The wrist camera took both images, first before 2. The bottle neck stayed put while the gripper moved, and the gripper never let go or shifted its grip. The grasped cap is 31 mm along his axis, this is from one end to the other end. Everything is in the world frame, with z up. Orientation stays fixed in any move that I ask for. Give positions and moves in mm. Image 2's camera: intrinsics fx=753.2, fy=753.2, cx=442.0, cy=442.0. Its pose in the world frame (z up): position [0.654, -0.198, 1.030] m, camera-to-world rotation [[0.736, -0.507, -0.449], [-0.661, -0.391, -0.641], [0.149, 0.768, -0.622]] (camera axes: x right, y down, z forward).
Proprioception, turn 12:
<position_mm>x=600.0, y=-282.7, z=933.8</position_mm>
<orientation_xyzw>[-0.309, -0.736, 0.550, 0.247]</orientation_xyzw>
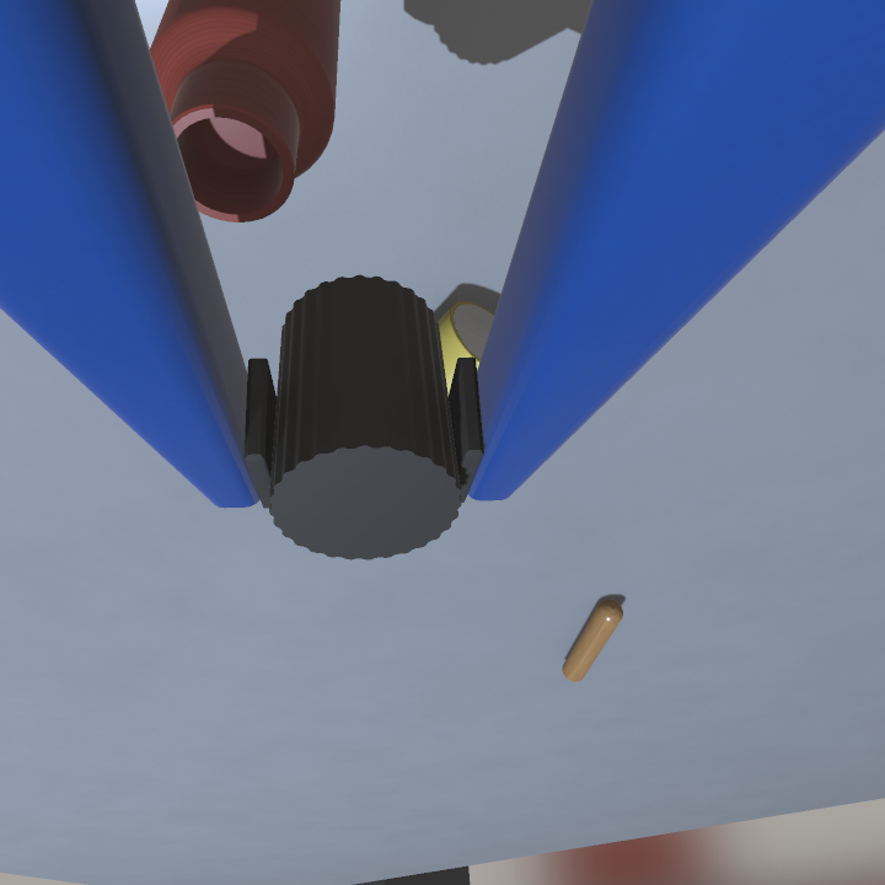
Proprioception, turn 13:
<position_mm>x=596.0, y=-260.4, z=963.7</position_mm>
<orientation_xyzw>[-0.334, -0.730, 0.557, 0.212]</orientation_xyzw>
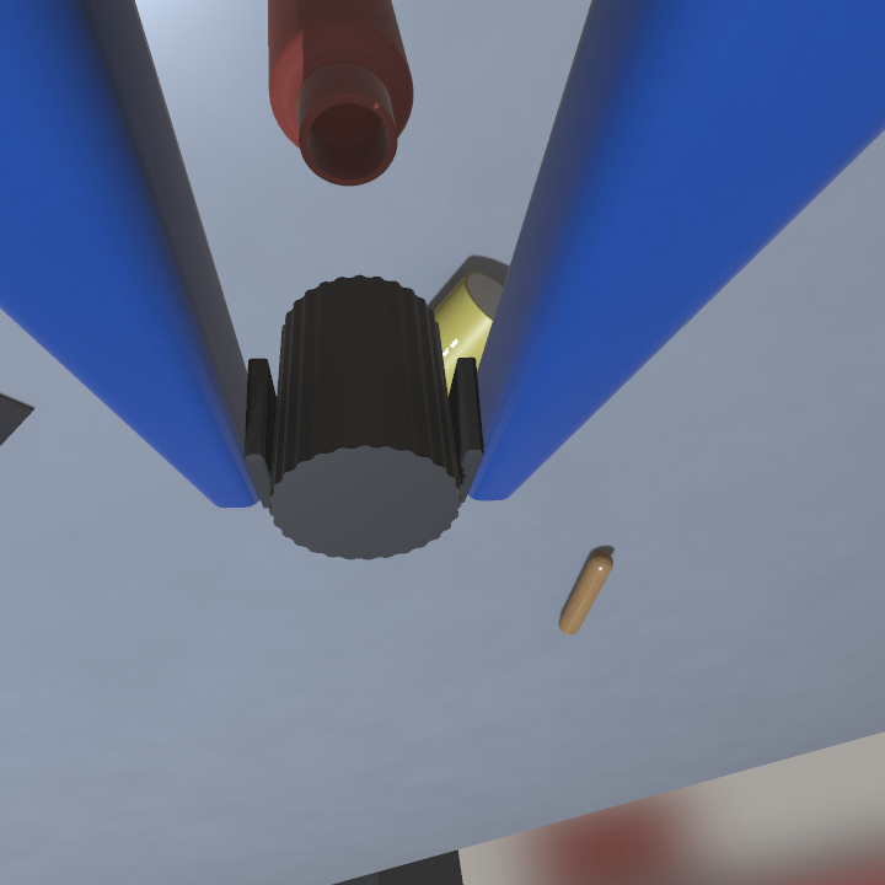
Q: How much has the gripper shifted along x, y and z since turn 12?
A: x=-4.0, y=22.3, z=29.9
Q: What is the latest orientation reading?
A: [-0.334, -0.730, 0.557, 0.212]
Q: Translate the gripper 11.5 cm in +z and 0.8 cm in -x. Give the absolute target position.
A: x=588.0, y=-260.4, z=1078.7
